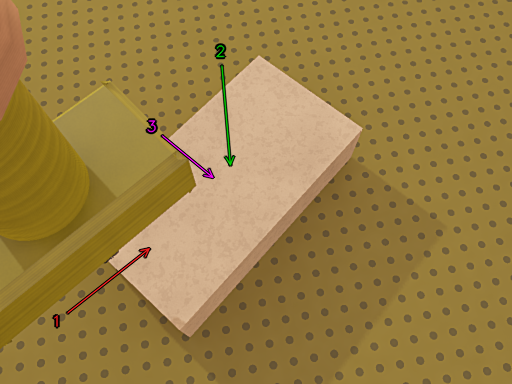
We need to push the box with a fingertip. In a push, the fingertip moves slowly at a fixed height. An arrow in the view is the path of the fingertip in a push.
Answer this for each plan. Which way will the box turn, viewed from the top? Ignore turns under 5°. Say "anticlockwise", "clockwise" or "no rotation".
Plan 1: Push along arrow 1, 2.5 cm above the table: no rotation
